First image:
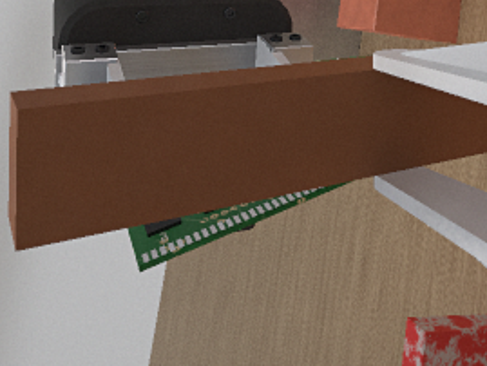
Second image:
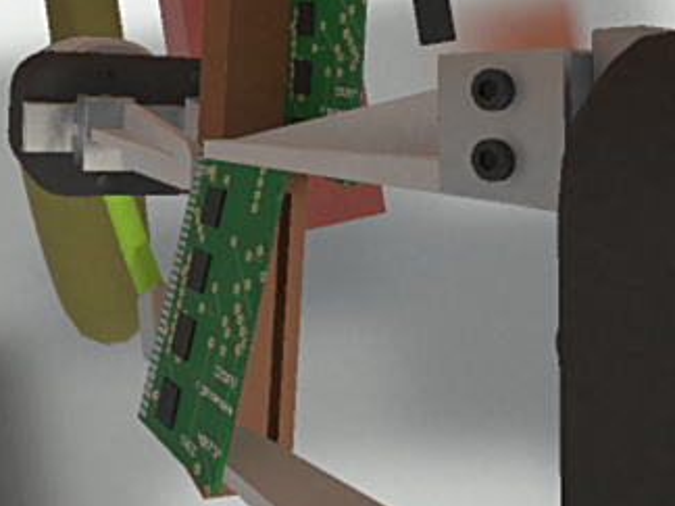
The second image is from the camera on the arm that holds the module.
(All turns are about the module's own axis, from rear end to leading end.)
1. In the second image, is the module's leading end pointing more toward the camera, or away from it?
Away
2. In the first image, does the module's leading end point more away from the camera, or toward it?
Toward
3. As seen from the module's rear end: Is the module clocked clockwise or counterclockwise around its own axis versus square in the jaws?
Clockwise
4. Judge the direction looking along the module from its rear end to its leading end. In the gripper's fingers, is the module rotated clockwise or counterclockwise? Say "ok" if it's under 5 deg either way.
Clockwise
